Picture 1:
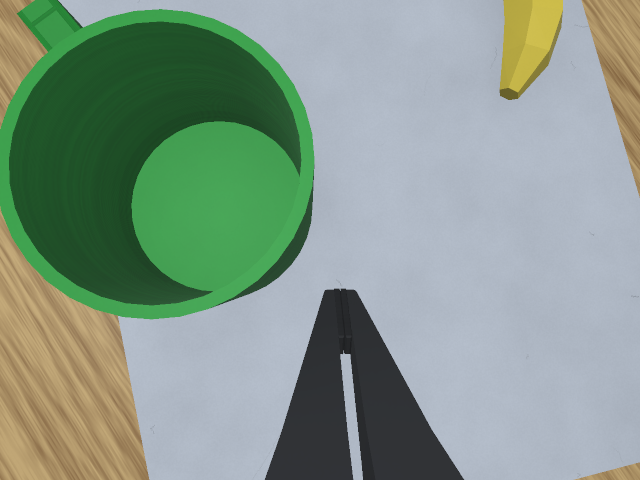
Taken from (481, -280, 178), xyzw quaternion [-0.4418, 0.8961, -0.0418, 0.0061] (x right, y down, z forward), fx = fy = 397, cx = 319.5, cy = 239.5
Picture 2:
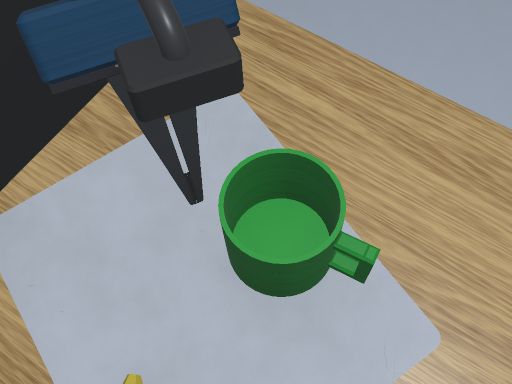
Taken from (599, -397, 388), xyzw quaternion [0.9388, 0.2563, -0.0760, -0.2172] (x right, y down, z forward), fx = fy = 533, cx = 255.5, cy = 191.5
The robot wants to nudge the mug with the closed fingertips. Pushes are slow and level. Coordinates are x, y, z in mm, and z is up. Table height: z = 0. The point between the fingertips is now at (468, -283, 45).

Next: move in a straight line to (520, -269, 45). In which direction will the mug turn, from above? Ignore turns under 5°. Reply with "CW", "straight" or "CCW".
straight
